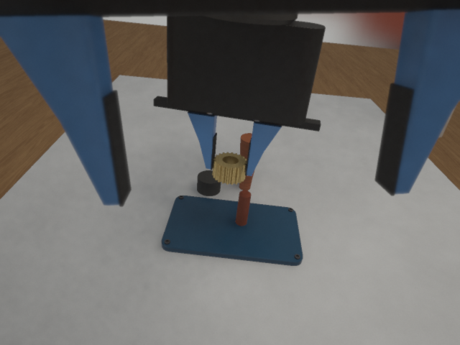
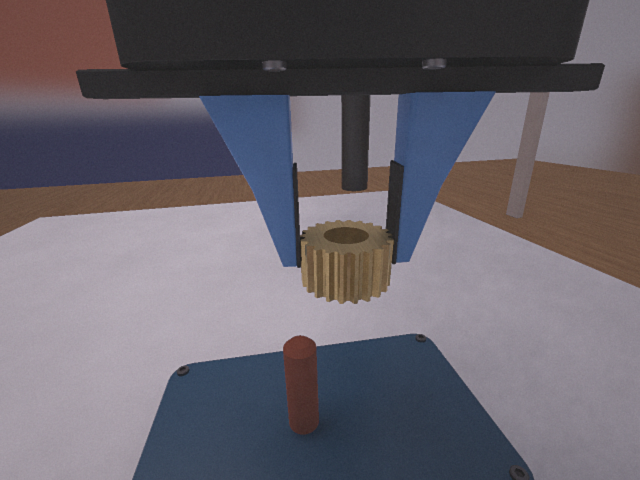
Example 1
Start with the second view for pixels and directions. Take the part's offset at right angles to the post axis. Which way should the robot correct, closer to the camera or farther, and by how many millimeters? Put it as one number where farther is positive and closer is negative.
-7.2 mm
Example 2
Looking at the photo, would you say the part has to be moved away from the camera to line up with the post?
No
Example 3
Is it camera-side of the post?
No.
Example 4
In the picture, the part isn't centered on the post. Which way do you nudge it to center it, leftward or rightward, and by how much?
Leftward, 14.9 mm
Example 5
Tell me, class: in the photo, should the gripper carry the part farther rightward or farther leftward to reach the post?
It should carry it farther leftward.
